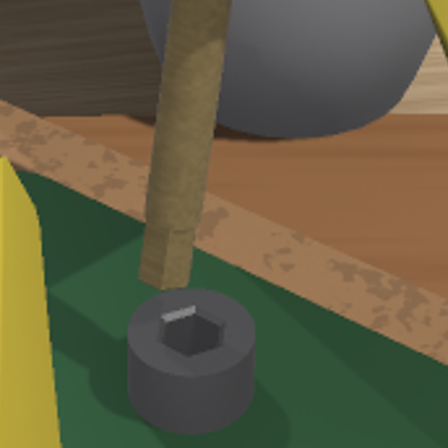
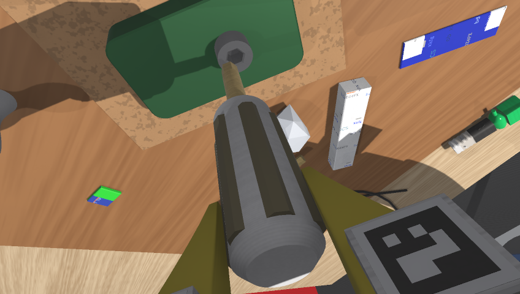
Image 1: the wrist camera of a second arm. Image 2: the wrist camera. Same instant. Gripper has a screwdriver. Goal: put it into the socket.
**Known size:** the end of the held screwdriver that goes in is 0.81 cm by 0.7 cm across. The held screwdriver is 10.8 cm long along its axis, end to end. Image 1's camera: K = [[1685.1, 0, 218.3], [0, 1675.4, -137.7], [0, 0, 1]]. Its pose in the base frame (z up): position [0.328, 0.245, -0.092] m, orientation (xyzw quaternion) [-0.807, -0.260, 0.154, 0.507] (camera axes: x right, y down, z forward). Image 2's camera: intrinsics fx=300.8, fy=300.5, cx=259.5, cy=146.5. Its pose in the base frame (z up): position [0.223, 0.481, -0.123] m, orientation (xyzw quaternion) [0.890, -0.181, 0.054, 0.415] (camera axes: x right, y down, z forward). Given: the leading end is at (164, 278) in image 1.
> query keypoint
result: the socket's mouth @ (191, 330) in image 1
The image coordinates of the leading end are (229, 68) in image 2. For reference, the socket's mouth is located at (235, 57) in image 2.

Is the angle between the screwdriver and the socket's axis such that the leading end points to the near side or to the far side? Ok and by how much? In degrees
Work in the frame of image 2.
far side, 11°
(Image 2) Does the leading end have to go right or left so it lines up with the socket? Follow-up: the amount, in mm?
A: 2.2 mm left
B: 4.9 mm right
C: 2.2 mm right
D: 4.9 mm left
B
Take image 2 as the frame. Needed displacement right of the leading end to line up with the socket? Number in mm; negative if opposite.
4.9
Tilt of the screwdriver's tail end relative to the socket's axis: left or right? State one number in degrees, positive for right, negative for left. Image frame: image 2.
-1
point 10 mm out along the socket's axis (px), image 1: (192, 275)
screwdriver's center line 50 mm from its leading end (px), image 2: (243, 122)
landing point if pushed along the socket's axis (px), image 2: (226, 61)
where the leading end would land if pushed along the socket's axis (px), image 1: (164, 316)
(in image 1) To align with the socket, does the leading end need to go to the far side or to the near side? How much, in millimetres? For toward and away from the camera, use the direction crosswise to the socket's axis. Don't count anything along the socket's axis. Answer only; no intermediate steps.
near side, 2.9 mm
